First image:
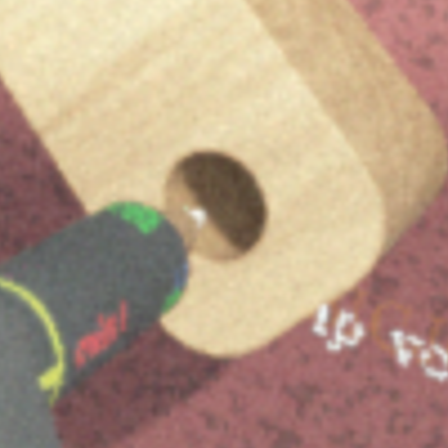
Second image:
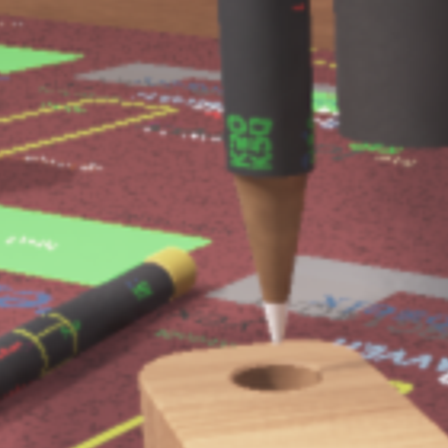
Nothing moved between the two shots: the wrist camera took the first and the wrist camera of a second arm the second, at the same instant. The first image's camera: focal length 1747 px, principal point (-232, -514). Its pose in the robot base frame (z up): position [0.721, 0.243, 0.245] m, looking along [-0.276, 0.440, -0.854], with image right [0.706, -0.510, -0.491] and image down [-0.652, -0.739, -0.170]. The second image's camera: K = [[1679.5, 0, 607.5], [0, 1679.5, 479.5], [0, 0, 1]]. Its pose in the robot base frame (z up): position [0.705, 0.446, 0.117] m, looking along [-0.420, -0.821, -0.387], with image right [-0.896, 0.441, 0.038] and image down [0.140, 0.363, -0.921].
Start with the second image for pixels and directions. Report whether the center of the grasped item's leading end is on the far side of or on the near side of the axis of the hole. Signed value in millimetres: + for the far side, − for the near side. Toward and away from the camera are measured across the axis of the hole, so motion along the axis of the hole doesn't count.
+0.1
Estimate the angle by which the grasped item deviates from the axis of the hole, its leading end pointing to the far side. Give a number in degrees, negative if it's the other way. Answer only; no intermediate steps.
0
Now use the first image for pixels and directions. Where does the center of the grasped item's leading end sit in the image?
(199, 215)
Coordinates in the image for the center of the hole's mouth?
(212, 206)
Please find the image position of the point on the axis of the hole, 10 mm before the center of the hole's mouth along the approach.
(186, 224)
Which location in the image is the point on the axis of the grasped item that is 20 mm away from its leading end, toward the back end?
(142, 253)
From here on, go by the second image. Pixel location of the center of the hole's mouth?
(277, 375)
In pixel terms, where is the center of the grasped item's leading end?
(278, 343)
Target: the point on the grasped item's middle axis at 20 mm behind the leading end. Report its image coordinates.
(271, 189)
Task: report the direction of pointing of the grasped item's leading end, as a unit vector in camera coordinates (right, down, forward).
[-0.04, 0.92, 0.39]
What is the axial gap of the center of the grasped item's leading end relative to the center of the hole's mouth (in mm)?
4.4
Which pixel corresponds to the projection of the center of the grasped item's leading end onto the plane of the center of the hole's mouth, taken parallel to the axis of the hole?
(279, 375)
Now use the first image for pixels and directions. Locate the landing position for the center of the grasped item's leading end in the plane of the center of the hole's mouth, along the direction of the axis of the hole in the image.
(210, 208)
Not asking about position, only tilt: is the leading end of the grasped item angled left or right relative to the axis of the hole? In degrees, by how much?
0°
